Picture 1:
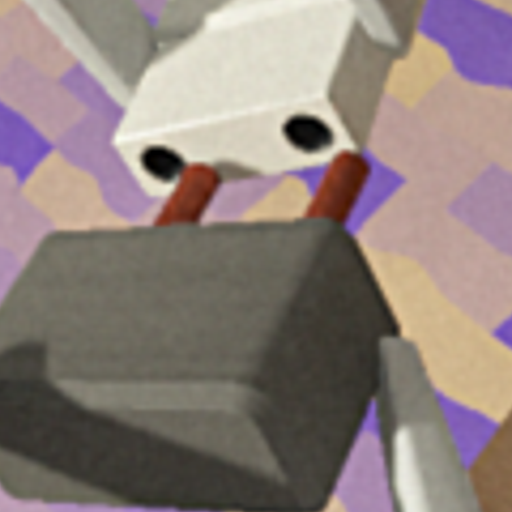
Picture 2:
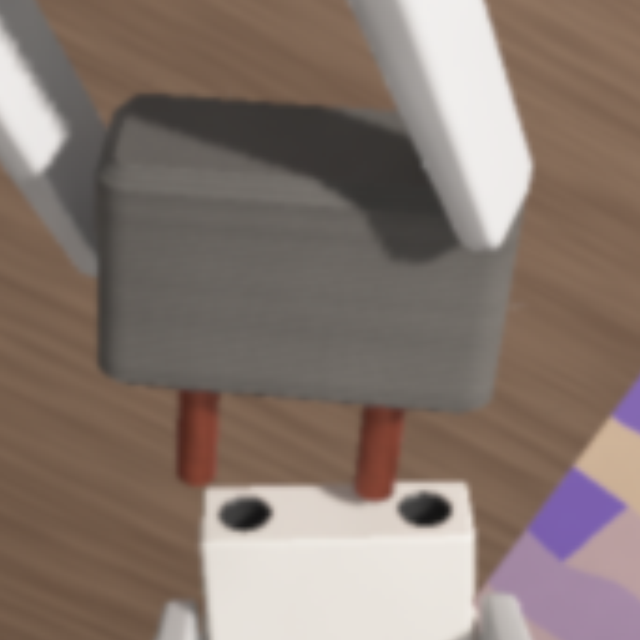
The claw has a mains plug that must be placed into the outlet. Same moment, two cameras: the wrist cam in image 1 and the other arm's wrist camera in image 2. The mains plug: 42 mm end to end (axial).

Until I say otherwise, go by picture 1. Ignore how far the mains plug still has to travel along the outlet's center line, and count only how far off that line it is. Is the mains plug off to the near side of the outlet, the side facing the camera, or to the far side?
near
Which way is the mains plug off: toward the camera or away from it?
Toward the camera, 2 mm.
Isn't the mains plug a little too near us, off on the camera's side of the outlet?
Yes
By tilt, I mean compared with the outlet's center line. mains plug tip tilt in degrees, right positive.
5.8
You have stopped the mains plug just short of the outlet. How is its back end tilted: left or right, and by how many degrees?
Left, 5.8°
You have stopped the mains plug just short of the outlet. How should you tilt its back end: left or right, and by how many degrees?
Right, 5.8°
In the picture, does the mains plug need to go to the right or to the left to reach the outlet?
It needs to go to the left.
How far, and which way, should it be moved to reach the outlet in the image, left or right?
5 mm left
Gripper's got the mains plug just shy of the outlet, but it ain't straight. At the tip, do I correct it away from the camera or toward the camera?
Away
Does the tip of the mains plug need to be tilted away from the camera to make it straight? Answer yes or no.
yes
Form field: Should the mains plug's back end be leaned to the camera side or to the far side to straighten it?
The back end should be leaned 2.7° to the camera side.
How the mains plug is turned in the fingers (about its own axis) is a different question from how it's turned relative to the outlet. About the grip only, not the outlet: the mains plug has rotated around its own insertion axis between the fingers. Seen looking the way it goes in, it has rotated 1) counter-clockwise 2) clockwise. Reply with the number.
1
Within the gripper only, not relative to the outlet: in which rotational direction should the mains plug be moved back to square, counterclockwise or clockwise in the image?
Clockwise
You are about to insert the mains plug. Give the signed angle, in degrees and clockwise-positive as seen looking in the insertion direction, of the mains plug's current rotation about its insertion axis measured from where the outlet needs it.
+2.9°
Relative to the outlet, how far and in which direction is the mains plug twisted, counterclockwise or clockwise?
It's twisted 2.9° clockwise.
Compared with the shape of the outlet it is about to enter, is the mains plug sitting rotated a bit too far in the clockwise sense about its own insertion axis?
Yes
